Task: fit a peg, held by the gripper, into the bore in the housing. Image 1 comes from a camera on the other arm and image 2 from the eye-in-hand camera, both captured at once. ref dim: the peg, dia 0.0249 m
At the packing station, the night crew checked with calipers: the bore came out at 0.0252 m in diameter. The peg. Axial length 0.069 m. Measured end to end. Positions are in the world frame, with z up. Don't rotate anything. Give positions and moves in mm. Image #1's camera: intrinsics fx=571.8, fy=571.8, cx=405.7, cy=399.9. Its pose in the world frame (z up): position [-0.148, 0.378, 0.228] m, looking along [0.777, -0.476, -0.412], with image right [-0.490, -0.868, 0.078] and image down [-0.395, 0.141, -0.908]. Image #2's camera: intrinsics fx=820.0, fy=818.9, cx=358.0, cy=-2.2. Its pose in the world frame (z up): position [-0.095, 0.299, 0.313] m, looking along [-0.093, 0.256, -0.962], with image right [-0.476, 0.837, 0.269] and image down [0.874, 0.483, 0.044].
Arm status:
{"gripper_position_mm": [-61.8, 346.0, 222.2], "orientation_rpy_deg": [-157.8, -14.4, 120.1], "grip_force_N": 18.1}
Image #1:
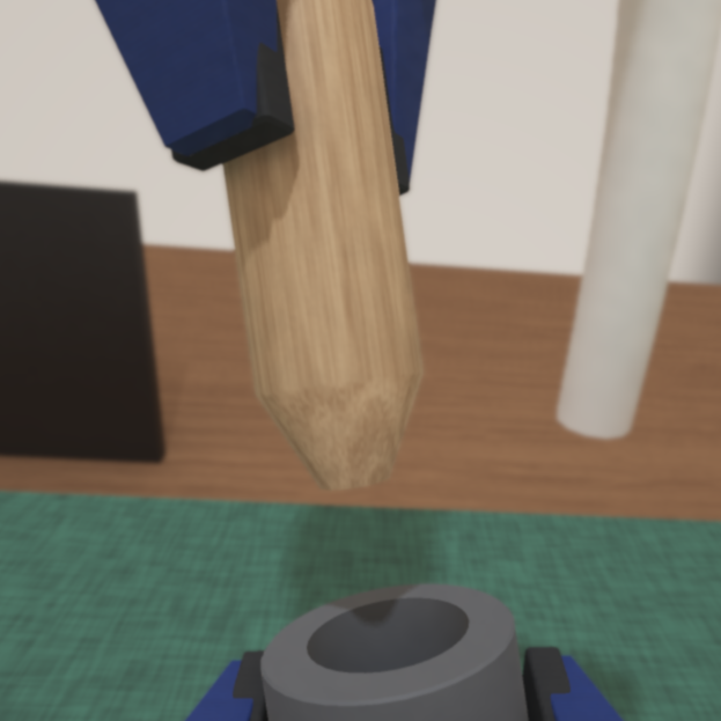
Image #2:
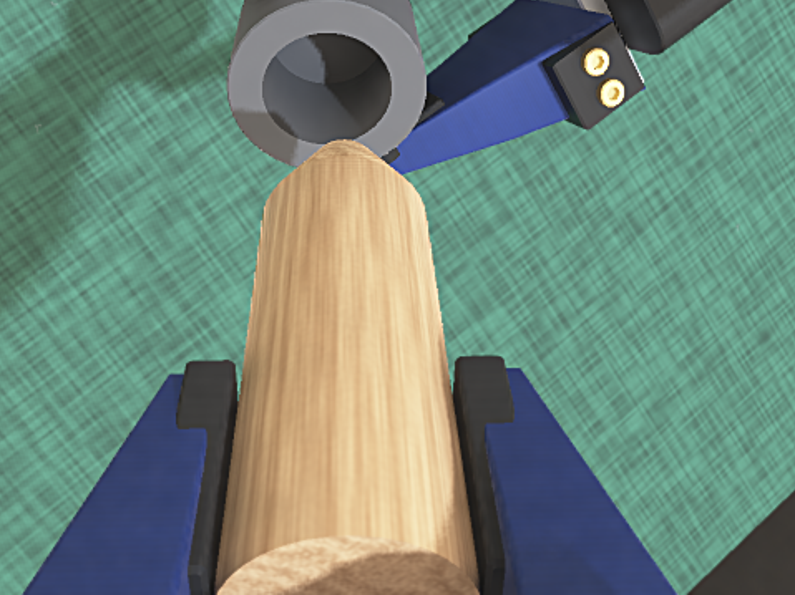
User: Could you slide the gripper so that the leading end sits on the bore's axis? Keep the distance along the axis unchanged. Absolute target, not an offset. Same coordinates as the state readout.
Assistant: [-60.5, 343.6, 221.6]

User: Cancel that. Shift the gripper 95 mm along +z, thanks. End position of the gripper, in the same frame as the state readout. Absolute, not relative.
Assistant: [-61.8, 346.0, 317.2]

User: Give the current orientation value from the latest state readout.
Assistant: [-157.8, -14.4, 120.1]
